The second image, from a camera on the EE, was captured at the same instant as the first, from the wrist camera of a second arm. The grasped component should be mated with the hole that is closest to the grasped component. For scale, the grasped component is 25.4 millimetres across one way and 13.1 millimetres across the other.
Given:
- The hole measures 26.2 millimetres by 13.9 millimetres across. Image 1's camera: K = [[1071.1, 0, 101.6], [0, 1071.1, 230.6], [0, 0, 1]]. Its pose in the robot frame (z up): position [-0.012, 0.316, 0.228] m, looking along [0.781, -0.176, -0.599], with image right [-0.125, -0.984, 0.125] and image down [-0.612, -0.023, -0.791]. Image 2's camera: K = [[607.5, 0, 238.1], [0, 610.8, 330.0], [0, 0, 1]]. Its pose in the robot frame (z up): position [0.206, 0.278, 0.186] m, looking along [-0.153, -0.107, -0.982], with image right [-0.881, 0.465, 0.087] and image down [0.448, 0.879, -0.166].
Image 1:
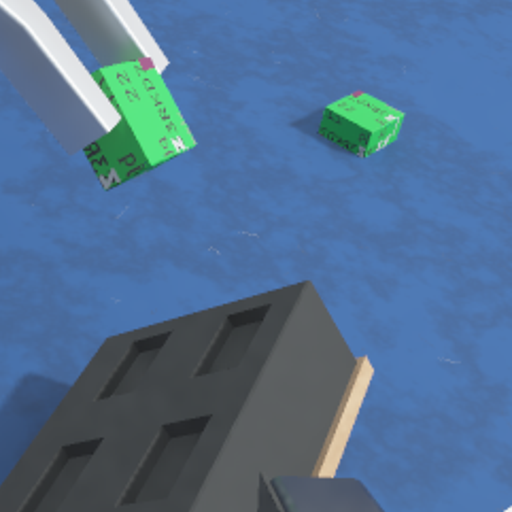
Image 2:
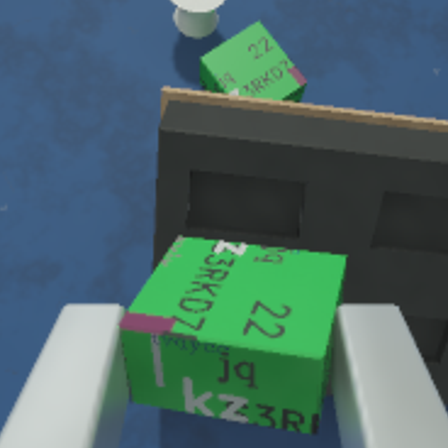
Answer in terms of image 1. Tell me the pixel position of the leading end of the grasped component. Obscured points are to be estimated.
(152, 167)
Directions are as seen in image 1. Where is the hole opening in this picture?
(231, 339)
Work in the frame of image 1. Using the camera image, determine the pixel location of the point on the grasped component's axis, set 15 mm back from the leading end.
(121, 109)
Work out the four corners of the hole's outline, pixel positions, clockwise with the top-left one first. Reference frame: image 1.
(226, 315), (272, 303), (238, 366), (189, 378)
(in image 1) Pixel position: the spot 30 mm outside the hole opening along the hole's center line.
(170, 238)
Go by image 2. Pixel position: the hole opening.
(246, 206)
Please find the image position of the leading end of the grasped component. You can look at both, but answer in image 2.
(260, 282)
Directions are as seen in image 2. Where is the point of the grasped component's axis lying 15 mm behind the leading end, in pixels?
(235, 340)
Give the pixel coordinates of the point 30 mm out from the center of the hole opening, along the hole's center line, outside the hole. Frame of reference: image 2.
(249, 266)
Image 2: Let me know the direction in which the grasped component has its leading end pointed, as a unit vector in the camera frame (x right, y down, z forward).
[0.25, -0.59, 0.77]
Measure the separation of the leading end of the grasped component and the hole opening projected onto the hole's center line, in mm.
47.9
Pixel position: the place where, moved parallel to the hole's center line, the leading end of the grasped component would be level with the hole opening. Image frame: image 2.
(251, 179)
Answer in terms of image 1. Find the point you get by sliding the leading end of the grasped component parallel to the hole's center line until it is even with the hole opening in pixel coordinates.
(252, 335)
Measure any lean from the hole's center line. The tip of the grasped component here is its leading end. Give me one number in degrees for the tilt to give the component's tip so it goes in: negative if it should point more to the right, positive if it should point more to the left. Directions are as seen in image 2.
+15°
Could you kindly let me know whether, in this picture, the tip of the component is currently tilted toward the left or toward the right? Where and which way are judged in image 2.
The tip is tilted toward the right.
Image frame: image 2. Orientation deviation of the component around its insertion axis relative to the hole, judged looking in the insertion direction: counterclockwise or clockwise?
counterclockwise
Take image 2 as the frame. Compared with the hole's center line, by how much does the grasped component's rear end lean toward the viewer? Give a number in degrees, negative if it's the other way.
-3
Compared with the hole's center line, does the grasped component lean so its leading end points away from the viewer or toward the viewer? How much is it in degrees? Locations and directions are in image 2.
3° toward
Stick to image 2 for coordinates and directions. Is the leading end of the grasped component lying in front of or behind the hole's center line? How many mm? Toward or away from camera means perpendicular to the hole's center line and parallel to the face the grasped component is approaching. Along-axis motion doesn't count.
6.0 mm in front
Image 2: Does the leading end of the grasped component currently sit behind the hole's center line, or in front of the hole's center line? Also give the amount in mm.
6.0 mm in front
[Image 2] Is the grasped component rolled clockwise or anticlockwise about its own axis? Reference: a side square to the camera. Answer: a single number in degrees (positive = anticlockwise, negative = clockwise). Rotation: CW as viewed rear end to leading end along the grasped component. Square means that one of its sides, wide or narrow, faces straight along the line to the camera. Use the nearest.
+18
